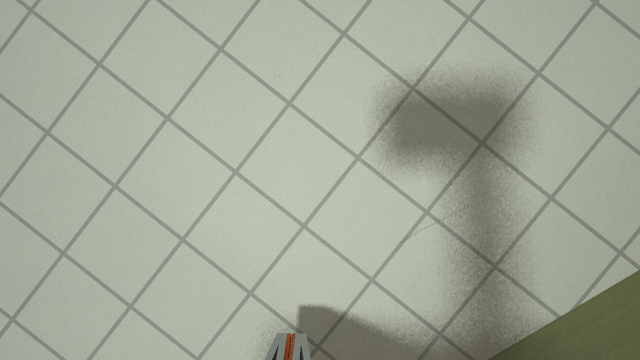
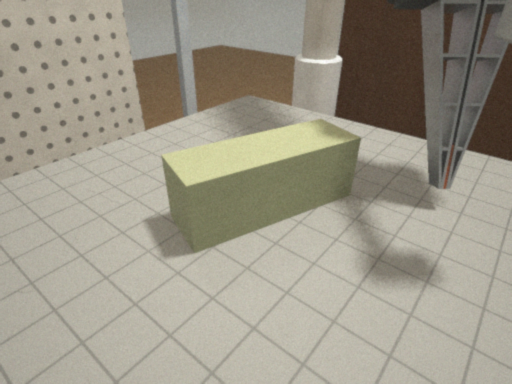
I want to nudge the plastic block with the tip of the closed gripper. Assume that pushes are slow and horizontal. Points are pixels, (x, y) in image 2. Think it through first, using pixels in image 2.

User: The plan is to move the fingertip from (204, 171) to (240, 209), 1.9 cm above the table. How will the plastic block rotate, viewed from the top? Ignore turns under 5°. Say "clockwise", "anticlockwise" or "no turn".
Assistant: Center of mass: (266, 177)
Looking along the push, its line passes 3.1 cm right of the center of mass.
Pushing on the right turns it counterclockwise.
Answer: anticlockwise
